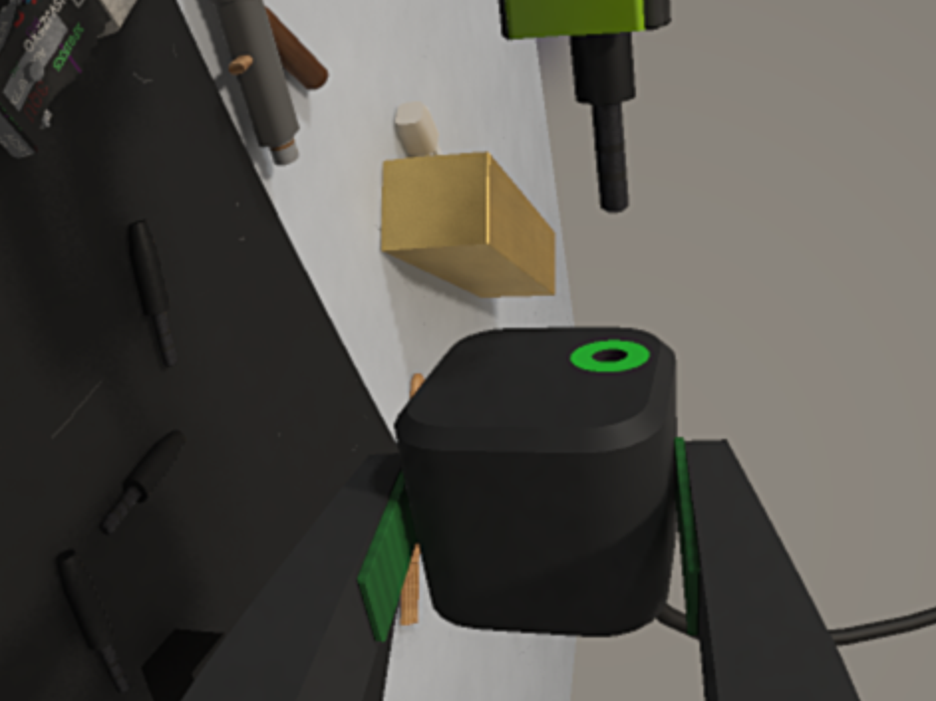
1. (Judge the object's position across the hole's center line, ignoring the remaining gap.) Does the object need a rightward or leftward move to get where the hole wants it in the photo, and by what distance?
Leftward, 1.5 mm
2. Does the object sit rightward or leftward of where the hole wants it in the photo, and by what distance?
Rightward, 1.5 mm
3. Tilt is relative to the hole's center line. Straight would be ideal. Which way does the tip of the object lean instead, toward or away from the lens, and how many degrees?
Away from the lens, 8°
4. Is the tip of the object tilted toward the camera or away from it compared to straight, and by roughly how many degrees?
Away from the camera, 8°
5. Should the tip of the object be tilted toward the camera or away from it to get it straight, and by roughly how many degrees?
Toward the camera, 8°
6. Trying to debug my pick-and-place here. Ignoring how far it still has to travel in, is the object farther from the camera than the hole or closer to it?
Farther
